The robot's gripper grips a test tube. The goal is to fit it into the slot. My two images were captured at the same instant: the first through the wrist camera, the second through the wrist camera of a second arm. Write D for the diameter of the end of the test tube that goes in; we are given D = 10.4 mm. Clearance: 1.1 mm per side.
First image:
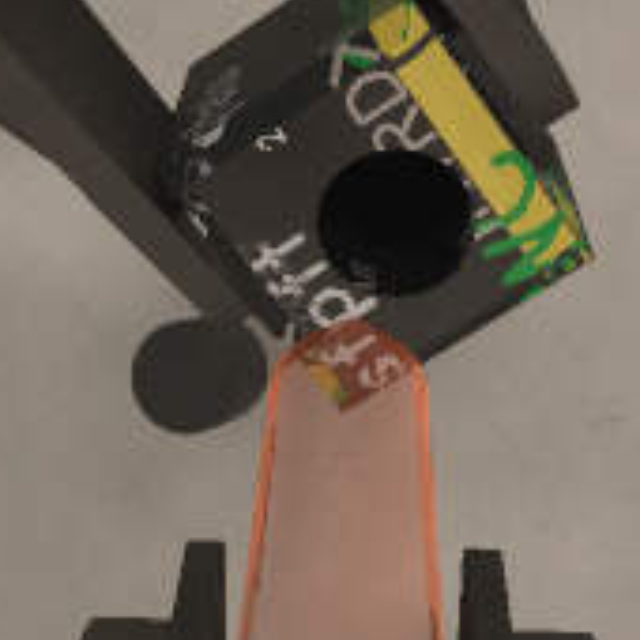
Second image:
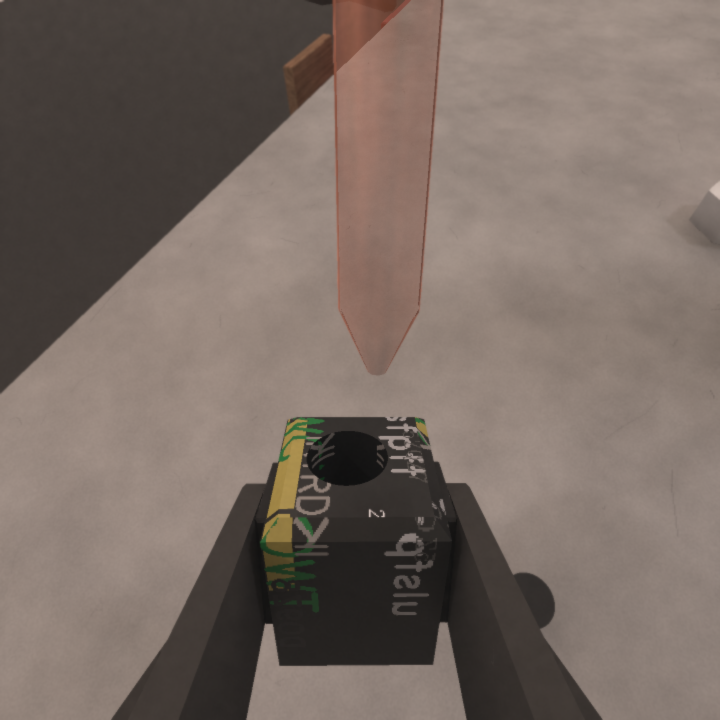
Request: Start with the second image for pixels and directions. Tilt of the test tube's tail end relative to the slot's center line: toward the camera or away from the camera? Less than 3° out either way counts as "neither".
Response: neither
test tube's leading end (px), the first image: (350, 335)
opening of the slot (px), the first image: (396, 223)
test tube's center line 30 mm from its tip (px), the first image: (342, 578)
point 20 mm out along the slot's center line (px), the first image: (402, 333)
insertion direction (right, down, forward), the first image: [0.01, -0.33, 0.94]
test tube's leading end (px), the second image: (376, 370)
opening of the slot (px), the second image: (347, 456)
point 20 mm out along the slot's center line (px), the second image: (345, 340)
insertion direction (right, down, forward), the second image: [0.00, 0.88, 0.48]
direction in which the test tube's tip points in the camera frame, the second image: [-0.01, 0.87, 0.48]
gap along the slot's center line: 15.4 mm
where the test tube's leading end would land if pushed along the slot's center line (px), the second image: (374, 456)
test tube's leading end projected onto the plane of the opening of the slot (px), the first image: (351, 251)

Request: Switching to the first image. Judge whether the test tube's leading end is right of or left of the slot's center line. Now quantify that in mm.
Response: left, 3.6 mm

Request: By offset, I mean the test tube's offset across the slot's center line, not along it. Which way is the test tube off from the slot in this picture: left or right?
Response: left

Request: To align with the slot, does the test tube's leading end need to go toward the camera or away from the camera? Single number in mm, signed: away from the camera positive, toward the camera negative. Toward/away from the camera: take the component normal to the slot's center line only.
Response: -2.3

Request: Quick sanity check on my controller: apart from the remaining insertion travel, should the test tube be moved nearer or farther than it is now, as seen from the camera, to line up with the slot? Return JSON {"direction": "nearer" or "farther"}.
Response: {"direction": "nearer"}
